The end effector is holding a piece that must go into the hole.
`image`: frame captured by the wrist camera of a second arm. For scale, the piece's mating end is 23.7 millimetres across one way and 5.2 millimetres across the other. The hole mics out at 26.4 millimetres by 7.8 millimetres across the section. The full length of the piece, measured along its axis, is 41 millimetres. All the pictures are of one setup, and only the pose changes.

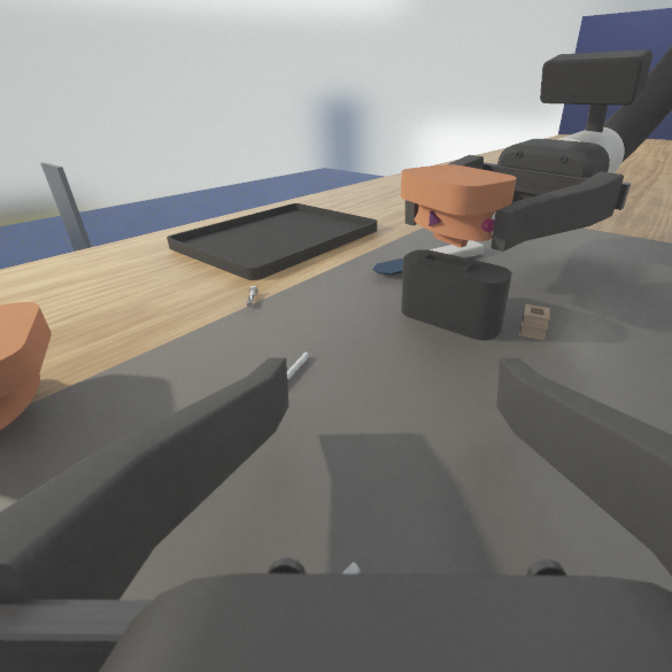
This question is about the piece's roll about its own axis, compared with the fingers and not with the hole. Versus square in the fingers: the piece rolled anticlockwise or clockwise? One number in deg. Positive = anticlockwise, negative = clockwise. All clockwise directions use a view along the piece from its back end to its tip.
-8

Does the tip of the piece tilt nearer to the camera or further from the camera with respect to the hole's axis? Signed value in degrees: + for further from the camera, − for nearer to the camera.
0

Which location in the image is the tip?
(449, 241)

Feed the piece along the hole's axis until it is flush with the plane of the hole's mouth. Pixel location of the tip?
(448, 254)

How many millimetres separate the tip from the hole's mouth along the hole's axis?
8.5 mm

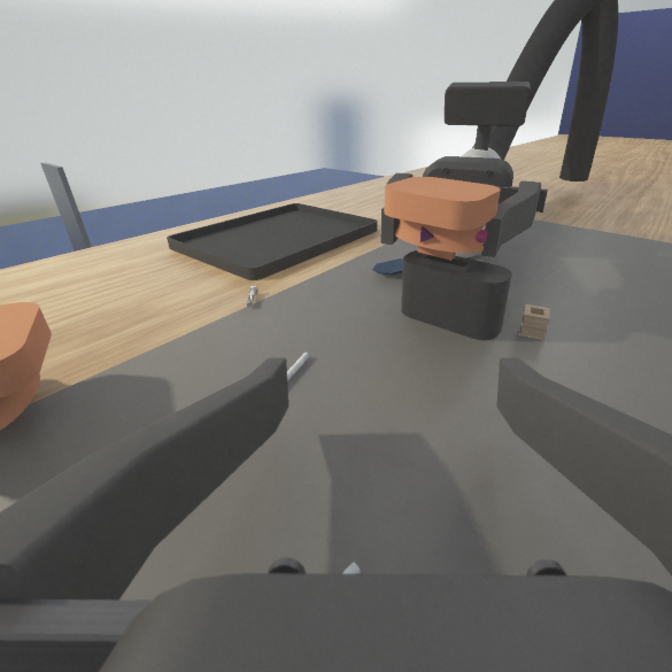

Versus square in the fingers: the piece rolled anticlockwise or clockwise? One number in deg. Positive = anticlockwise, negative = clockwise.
-16

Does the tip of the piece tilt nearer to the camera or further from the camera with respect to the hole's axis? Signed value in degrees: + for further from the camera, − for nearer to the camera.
1

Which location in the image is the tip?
(435, 254)

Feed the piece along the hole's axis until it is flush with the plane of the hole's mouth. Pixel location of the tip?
(435, 258)

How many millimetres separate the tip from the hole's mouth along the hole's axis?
2.1 mm

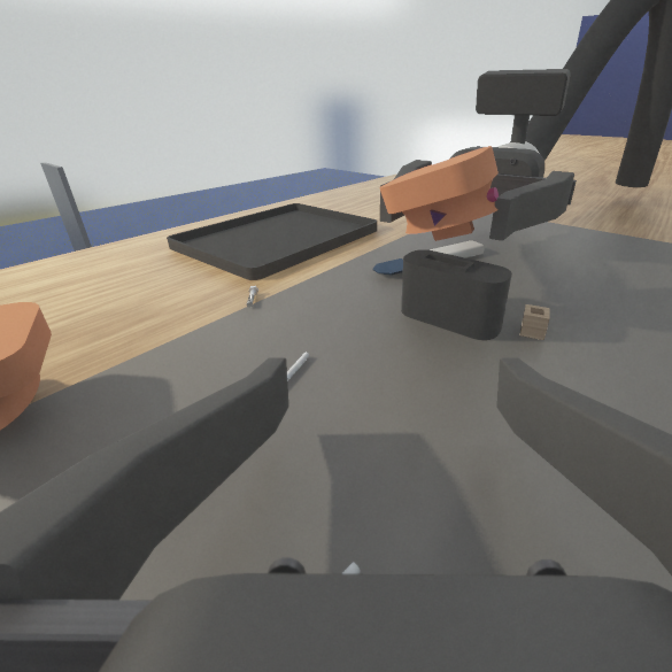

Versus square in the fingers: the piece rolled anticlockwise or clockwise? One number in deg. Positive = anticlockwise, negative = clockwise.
1

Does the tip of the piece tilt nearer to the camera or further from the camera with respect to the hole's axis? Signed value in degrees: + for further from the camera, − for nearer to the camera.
-3

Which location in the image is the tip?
(454, 236)

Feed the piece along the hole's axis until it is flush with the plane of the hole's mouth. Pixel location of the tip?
(451, 261)

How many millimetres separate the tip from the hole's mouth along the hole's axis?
15.9 mm

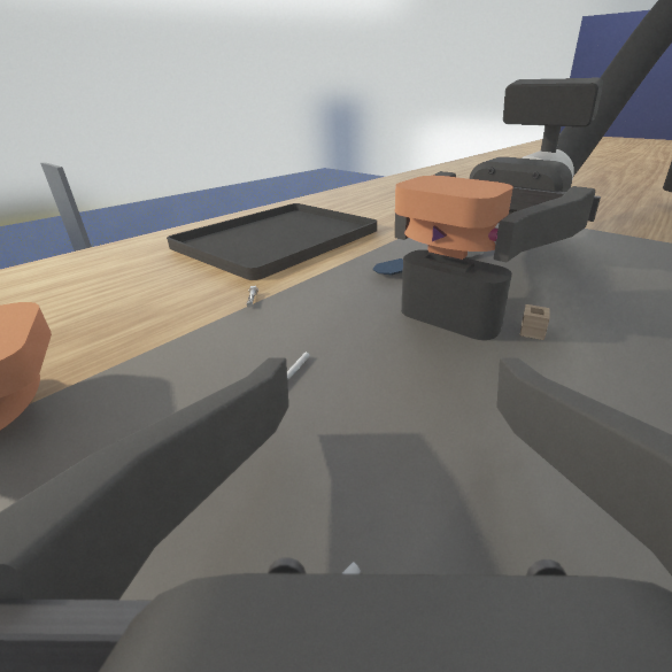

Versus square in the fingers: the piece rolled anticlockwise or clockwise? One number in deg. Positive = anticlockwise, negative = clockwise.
0

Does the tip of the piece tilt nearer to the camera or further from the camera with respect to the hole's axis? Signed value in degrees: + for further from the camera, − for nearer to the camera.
0

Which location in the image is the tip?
(447, 254)

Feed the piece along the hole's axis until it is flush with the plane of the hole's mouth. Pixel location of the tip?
(446, 260)

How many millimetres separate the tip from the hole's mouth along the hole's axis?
3.8 mm

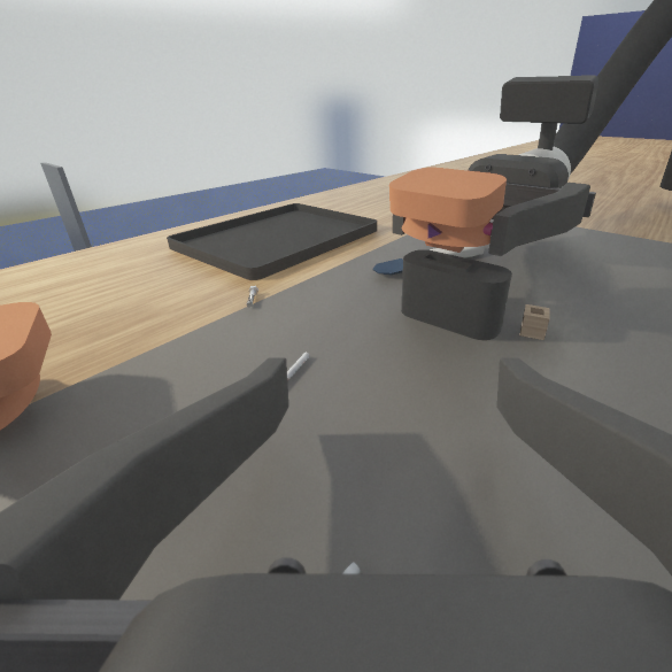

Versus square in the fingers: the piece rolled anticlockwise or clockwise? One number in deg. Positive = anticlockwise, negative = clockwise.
0

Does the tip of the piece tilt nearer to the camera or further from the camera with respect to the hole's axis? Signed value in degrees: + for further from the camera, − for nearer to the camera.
6

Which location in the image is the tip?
(444, 247)

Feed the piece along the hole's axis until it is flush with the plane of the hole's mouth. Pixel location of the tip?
(443, 256)

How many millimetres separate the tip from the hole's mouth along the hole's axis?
6.0 mm

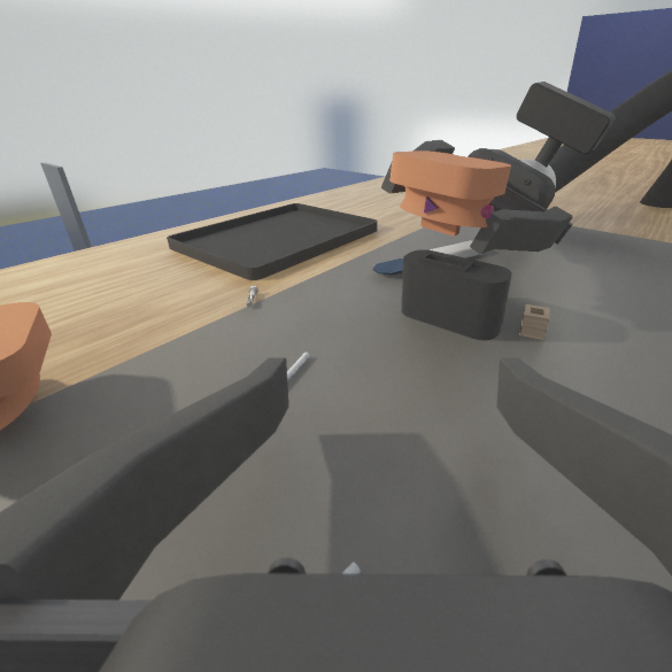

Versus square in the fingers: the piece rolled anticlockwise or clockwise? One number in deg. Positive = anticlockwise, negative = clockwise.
-4

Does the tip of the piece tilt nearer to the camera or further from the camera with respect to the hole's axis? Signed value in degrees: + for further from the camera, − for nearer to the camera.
-2

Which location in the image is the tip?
(439, 230)

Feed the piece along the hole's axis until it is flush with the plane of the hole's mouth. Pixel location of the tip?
(436, 258)

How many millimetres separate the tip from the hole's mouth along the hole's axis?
17.4 mm

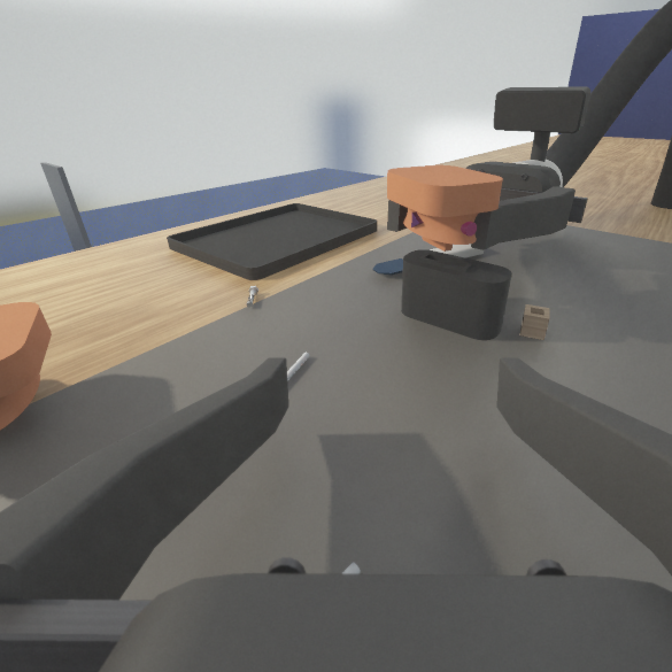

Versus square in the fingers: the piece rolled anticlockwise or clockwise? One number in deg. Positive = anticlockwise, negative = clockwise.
-28

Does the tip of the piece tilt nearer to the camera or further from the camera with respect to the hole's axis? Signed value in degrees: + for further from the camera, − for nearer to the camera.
0

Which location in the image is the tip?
(436, 244)

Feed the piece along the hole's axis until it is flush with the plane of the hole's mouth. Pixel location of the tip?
(435, 260)

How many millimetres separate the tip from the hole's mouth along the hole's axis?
10.0 mm

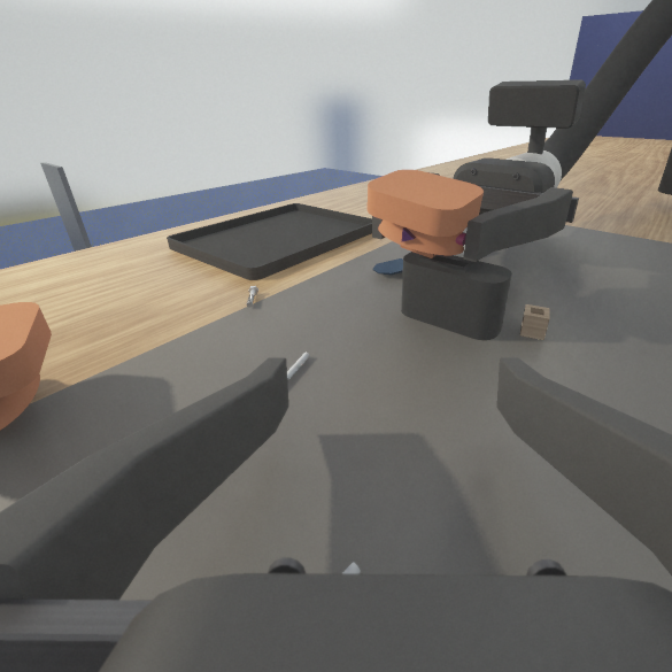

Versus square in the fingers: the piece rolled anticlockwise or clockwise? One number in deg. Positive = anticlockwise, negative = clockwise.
0

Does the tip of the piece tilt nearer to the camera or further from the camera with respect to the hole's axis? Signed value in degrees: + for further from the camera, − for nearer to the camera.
8

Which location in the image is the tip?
(418, 251)

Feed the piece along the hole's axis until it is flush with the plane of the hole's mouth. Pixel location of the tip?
(417, 255)

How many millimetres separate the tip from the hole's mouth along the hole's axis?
3.0 mm
